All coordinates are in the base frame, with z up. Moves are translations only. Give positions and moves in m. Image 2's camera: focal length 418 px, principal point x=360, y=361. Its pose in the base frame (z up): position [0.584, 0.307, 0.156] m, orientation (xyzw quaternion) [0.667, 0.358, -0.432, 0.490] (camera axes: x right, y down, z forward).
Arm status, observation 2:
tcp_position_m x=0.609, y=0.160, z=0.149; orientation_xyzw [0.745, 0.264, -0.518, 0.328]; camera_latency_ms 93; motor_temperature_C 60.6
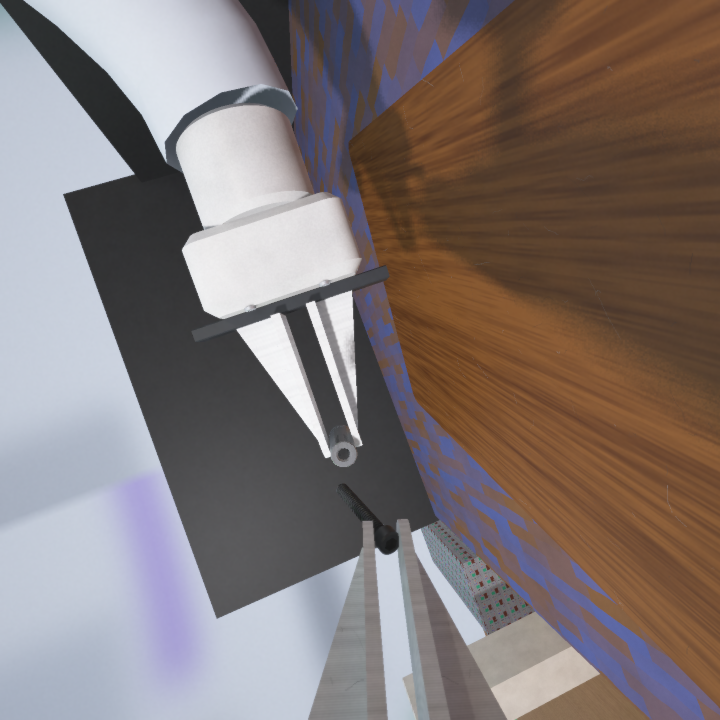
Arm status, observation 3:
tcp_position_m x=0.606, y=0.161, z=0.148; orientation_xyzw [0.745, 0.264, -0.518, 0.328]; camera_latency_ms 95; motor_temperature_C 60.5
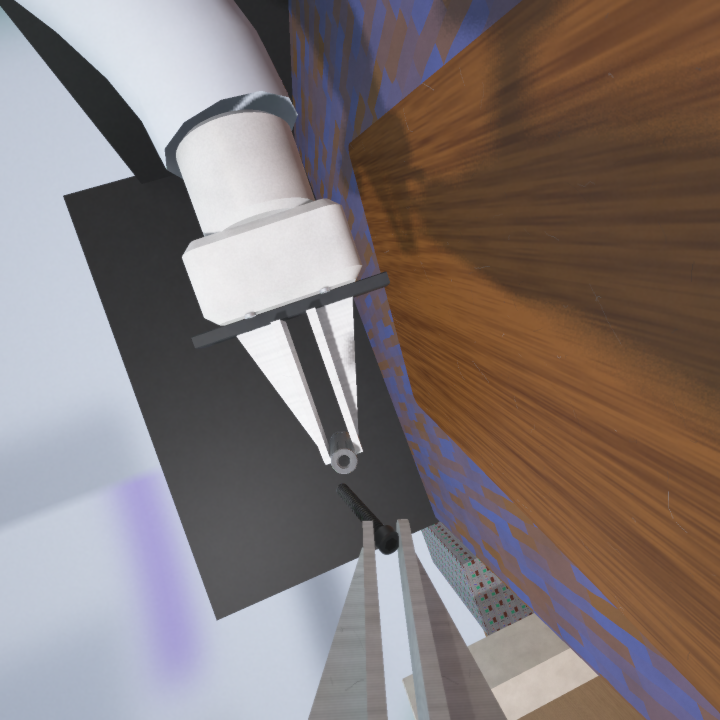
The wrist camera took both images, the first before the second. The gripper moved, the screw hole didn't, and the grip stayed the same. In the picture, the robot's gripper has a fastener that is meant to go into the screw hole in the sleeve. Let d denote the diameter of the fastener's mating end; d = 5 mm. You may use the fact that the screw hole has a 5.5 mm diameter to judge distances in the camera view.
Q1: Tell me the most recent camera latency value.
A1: 95 ms
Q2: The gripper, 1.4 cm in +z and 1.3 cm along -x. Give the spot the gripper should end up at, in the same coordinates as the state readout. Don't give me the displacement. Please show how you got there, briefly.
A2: Now at x=0.606, y=0.161, z=0.148
Move by x=-0.013, y=0.000, z=0.014
x: 0.606 - 0.013 = 0.593
y: 0.161 + 0.000 = 0.161
z: 0.148 + 0.014 = 0.162
Answer: x=0.593, y=0.161, z=0.162
